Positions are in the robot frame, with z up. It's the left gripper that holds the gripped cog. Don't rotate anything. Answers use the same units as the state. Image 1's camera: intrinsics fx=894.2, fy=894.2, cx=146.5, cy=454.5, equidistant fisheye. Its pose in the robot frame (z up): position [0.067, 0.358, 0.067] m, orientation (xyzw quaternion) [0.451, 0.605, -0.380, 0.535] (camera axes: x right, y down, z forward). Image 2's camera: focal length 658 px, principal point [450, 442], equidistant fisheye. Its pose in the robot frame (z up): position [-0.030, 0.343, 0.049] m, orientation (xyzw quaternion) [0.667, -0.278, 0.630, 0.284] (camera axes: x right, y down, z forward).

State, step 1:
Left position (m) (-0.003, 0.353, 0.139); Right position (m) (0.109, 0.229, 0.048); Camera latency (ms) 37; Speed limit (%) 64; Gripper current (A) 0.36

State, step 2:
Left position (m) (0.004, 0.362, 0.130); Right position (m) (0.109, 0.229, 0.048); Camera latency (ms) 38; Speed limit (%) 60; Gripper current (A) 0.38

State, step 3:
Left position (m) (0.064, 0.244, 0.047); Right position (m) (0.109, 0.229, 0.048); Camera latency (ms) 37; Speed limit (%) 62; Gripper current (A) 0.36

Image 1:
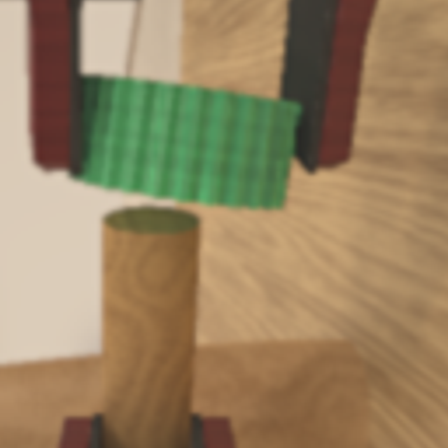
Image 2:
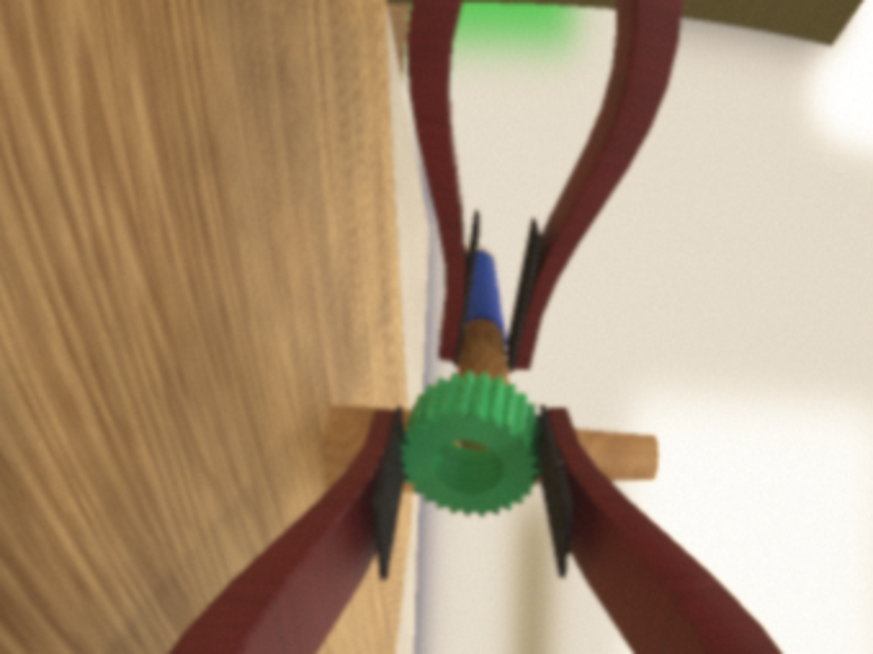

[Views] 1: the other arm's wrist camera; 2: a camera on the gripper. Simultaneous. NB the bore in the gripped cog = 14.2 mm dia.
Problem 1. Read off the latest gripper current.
0.36 A
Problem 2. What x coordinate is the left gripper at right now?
0.064 m
